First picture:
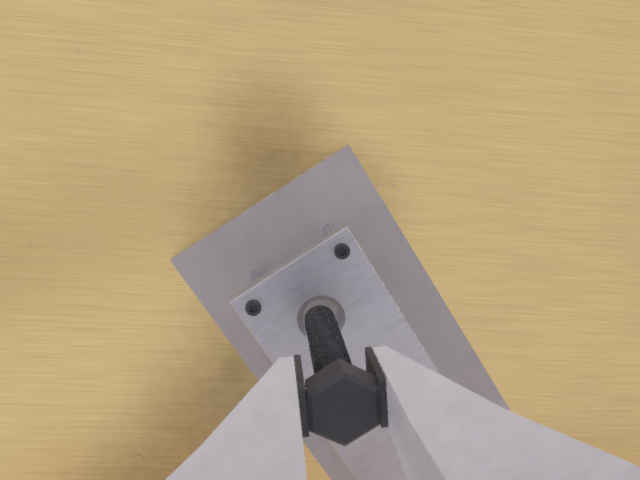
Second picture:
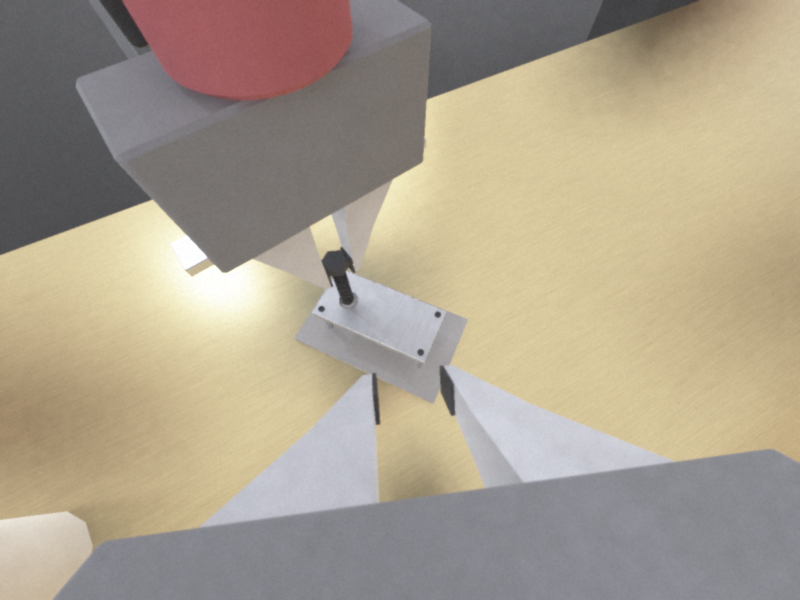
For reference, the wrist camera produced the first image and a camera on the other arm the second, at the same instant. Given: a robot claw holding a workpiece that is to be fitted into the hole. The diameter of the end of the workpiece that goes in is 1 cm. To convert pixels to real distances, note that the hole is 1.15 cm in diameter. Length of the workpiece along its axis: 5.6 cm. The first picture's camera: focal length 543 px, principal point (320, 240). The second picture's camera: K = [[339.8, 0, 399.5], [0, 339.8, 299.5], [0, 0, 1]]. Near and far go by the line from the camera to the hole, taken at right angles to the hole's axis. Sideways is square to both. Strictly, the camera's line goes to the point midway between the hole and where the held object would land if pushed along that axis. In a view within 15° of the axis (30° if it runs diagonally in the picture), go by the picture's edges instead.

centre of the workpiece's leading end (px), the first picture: (319, 319)
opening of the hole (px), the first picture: (321, 318)
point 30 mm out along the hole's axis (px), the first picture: (332, 358)
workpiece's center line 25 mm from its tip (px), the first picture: (328, 351)
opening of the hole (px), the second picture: (348, 300)
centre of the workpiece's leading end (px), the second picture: (347, 299)
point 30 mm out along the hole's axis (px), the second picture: (342, 281)
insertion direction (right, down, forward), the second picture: [0.01, 0.44, 0.90]
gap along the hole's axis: 0.9 mm
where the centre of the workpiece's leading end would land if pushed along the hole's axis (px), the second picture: (347, 300)
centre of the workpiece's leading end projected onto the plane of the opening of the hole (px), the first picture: (319, 318)
